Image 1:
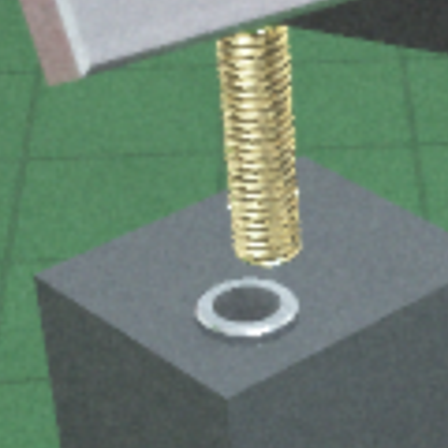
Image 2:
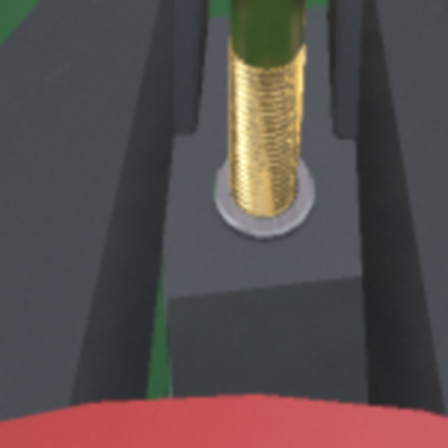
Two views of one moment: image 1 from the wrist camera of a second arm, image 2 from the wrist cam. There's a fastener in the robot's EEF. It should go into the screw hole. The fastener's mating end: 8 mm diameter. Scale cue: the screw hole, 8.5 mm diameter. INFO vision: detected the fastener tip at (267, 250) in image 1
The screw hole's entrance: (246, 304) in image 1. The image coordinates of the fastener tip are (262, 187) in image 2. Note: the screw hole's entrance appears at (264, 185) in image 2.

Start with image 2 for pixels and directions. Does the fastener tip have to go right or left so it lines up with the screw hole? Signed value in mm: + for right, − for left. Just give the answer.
0.2

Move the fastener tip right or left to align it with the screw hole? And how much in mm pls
Right, 0.2 mm

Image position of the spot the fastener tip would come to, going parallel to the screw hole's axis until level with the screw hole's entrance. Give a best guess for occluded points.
(261, 235)

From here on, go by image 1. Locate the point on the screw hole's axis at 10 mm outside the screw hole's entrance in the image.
(241, 233)

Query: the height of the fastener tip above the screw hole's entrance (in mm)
11.0 mm

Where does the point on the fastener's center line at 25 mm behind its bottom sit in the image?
(253, 55)

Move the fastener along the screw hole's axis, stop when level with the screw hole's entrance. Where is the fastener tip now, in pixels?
(273, 328)

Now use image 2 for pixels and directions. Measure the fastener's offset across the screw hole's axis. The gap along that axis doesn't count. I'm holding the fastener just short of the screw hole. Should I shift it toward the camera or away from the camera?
I should shift it away from the camera.

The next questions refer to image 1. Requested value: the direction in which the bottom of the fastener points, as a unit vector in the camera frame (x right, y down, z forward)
[-0.03, 0.80, 0.60]

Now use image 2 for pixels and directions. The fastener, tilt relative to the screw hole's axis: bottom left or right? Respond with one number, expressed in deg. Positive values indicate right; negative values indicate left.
0.0

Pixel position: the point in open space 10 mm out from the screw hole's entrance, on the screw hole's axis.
(265, 141)
